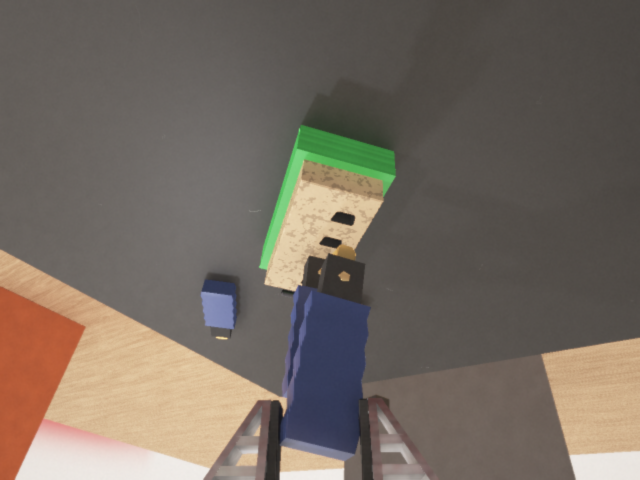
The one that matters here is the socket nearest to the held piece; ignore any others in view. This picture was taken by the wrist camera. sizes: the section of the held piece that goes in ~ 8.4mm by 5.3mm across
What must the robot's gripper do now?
Tilt the held piece's tail end 5° right, pivoting on its tip. Shift the held piece 1.1 mm left and 3.7 mm away from the camera. Then slide it straight in.
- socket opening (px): (343, 218)
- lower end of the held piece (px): (345, 248)
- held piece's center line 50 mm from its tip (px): (325, 388)
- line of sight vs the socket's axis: 48°
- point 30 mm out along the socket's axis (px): (340, 284)
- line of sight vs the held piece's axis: 51°
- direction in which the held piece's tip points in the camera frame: [0.15, -0.75, 0.64]
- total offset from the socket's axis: 3.9 mm
